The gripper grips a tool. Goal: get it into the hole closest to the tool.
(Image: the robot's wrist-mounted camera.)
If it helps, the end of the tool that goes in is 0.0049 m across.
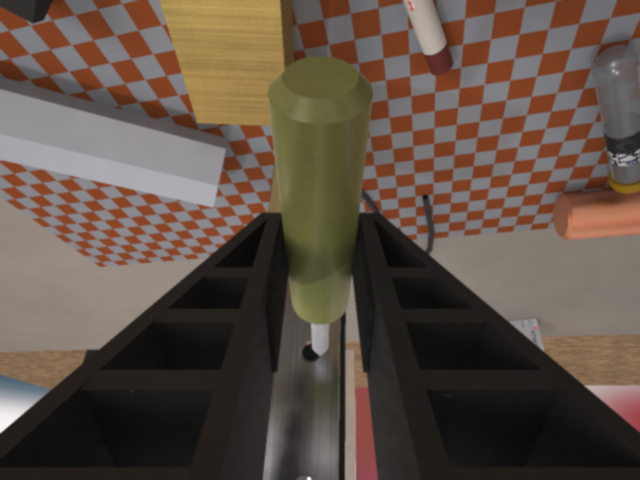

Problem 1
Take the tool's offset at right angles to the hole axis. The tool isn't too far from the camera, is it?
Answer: No, it isn't.
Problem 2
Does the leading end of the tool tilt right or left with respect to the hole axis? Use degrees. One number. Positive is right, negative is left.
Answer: -1
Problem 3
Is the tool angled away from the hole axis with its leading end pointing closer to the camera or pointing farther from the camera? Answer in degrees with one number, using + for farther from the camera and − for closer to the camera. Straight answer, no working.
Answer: -5
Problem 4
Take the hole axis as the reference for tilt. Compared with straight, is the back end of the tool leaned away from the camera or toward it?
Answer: Away from the camera
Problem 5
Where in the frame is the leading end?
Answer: (320, 354)
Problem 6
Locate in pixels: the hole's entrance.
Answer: (310, 351)
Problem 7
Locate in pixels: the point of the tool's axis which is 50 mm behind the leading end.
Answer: (320, 265)
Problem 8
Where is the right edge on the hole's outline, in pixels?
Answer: (318, 350)
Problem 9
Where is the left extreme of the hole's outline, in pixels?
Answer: (301, 352)
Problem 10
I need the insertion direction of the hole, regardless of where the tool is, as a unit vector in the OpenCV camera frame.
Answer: [0.01, 0.52, 0.85]
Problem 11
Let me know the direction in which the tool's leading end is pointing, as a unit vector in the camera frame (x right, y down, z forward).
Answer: [0.00, 0.59, 0.81]
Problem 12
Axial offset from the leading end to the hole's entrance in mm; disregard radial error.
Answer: 0.2 mm
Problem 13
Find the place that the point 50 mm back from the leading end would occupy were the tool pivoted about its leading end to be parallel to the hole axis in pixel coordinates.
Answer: (316, 282)
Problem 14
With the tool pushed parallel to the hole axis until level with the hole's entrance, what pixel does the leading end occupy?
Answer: (320, 355)
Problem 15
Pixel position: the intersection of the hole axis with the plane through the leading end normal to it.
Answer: (310, 351)
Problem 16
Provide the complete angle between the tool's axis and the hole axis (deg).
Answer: 5 degrees
